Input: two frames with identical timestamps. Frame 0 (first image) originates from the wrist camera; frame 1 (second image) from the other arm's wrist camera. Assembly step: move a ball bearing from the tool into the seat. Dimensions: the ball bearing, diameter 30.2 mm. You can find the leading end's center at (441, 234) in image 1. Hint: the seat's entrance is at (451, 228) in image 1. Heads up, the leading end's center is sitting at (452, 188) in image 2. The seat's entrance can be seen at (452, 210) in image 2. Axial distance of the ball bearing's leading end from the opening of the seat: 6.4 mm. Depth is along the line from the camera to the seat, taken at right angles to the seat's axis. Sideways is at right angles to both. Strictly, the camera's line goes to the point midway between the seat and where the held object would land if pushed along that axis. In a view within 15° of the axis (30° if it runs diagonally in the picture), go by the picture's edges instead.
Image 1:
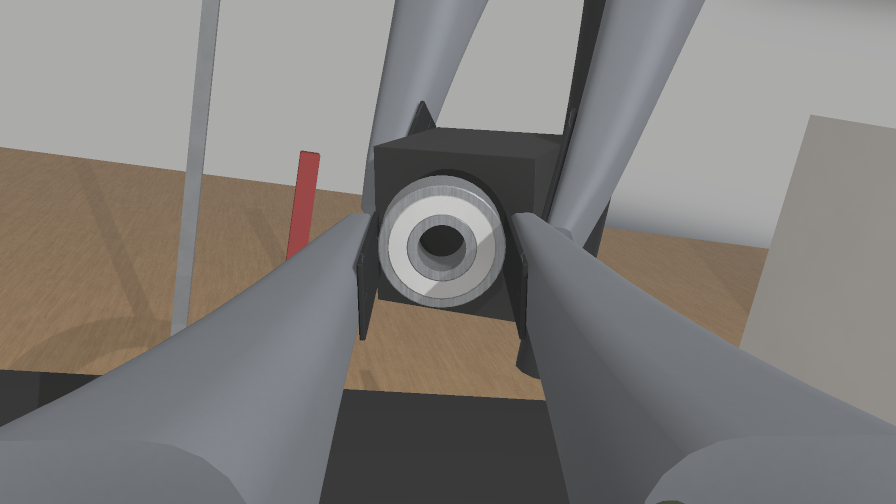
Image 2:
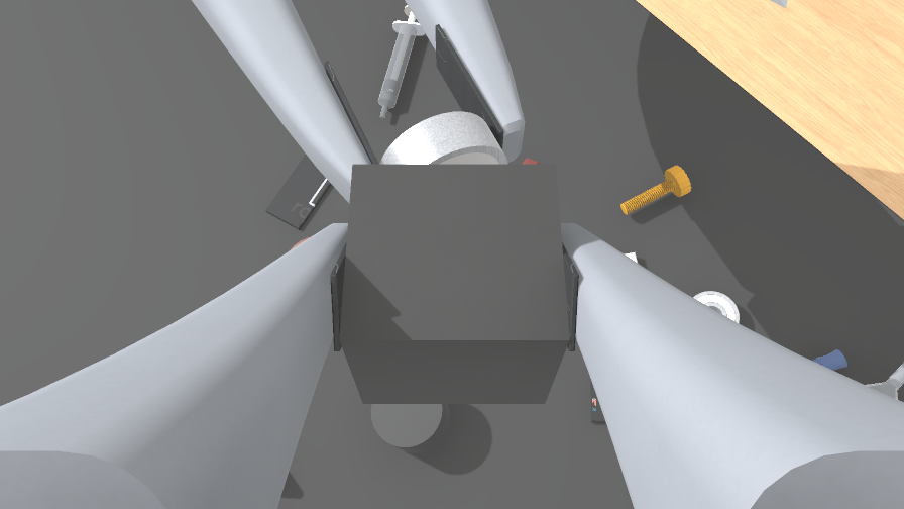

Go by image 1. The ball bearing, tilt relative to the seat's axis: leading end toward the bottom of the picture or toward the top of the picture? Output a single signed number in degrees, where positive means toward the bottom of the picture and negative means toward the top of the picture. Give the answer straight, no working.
-14
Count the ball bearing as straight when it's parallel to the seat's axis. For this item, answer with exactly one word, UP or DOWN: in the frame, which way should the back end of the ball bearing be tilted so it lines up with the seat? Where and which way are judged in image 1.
UP
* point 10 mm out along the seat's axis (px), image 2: (452, 176)
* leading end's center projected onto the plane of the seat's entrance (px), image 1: (451, 228)
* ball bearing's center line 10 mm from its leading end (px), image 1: (441, 246)
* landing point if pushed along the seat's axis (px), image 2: (452, 210)
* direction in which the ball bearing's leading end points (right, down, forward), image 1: [-0.01, -0.31, 0.95]
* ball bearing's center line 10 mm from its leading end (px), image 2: (436, 157)
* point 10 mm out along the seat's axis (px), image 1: (435, 238)
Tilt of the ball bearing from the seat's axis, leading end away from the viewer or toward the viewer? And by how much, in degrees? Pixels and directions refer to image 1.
away, 20 degrees
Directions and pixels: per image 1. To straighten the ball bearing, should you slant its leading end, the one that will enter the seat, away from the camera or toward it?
toward
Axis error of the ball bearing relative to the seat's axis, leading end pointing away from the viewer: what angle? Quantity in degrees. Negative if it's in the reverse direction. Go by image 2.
-1
